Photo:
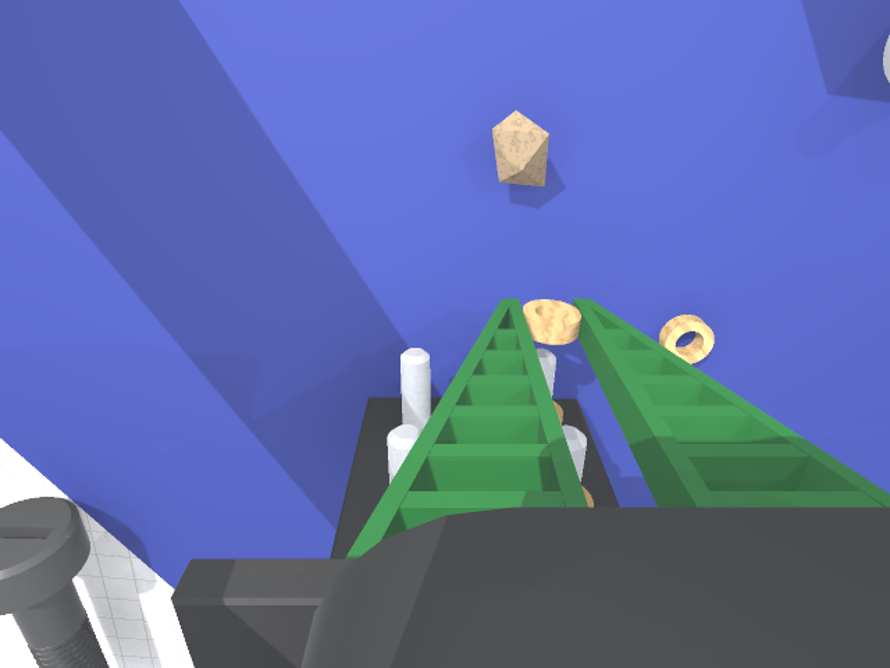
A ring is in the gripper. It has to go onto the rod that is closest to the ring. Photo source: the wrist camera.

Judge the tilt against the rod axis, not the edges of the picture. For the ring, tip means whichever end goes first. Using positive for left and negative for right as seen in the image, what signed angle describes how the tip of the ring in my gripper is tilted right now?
2.6°

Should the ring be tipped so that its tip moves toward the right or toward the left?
Its tip should move toward the right.

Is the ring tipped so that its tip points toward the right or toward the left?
Its tip points toward the left.

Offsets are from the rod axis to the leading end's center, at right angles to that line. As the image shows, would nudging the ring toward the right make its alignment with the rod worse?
Yes

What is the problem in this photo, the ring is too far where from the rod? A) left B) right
B
